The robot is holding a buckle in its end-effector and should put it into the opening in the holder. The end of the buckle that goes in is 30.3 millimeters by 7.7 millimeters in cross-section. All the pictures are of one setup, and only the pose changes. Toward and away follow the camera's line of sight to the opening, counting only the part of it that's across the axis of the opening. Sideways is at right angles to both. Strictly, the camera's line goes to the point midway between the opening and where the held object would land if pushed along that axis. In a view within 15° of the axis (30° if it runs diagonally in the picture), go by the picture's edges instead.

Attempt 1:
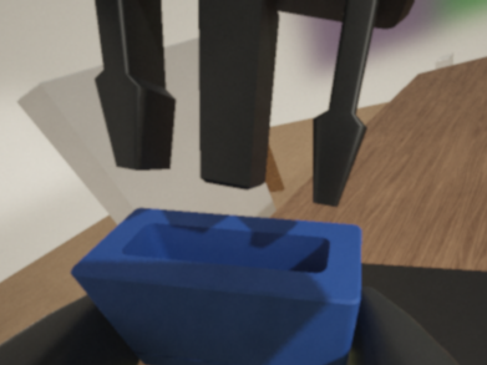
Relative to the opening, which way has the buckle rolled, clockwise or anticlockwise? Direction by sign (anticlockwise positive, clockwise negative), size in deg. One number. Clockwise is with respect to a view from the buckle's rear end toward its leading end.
0.3
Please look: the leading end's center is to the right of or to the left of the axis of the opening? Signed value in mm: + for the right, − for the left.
3
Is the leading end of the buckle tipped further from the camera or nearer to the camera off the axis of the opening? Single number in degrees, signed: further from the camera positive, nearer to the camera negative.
-16.8
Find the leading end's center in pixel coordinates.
(235, 184)

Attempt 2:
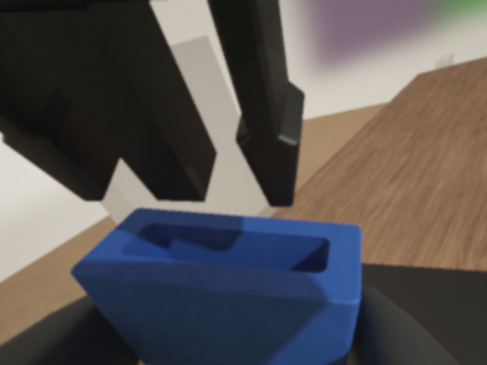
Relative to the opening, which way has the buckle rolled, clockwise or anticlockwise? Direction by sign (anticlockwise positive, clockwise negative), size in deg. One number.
2.0
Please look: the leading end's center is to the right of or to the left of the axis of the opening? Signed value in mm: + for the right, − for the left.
-3
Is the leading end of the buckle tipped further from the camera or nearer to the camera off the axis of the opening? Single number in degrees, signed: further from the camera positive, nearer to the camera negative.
20.5
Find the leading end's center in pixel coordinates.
(190, 179)

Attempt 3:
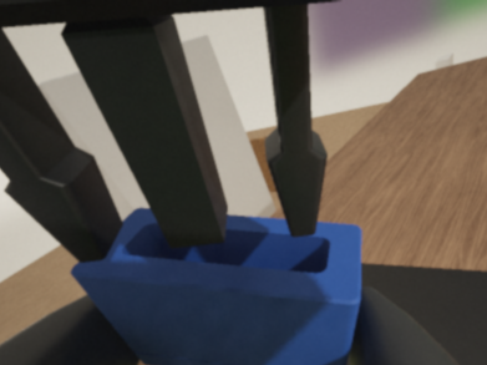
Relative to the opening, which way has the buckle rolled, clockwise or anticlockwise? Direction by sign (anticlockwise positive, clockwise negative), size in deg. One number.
15.3
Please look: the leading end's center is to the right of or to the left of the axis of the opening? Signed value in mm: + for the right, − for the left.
-3
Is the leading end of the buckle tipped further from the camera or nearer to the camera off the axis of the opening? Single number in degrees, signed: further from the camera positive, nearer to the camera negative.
0.3
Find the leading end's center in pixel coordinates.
(203, 229)

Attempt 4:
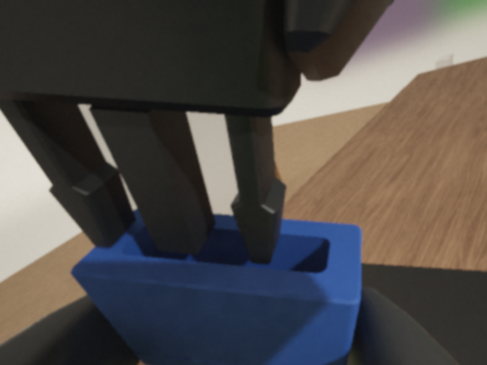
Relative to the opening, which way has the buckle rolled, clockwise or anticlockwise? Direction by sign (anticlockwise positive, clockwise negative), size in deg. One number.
0.0
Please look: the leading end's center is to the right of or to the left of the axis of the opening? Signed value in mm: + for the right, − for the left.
-5
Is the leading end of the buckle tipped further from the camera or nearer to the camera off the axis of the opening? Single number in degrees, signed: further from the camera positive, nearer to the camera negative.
2.7
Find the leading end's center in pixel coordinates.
(189, 239)

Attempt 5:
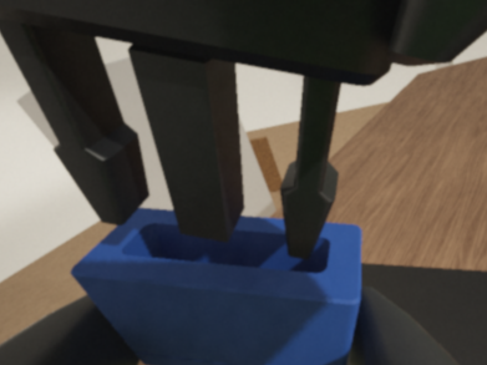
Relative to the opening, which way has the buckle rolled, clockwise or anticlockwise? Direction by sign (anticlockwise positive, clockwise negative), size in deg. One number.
0.5
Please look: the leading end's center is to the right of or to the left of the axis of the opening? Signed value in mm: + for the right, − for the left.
-1
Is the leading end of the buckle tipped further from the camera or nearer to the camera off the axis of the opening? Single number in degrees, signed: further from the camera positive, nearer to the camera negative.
6.4
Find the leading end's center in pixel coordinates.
(215, 223)

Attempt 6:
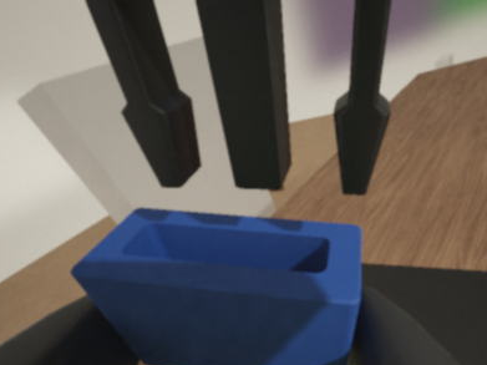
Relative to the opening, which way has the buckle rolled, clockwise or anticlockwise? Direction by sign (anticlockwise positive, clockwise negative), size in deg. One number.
0.3
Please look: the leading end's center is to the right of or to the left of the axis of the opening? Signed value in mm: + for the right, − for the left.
7
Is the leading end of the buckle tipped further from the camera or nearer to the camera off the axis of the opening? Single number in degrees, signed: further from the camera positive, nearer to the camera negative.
-0.7
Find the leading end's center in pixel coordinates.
(265, 178)

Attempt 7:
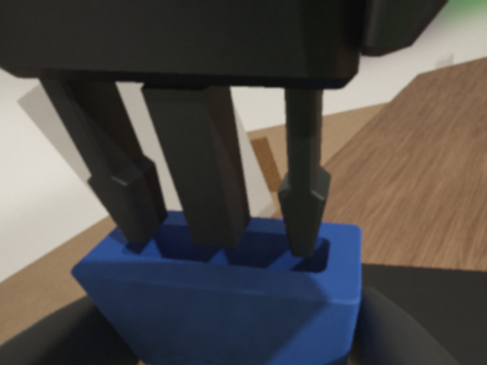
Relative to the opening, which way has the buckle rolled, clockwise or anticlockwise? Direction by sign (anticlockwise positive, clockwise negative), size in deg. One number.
0.0
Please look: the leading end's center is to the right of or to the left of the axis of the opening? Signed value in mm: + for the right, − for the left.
0
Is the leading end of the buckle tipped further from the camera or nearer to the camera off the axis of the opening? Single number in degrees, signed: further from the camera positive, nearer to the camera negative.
0.0
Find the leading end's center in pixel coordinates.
(225, 234)

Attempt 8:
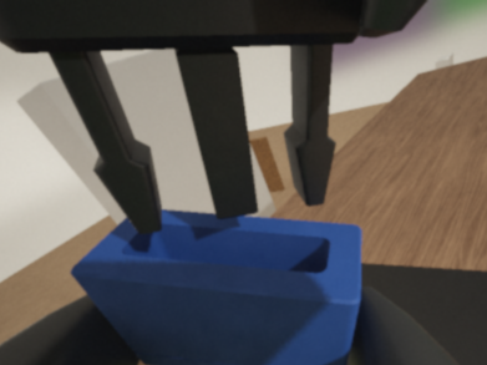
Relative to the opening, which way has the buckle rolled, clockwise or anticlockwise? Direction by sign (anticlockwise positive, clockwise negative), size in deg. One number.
26.8
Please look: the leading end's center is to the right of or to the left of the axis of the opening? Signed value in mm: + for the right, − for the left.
2
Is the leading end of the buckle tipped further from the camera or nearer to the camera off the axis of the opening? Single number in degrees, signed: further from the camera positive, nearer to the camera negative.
0.3
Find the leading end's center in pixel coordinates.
(234, 205)
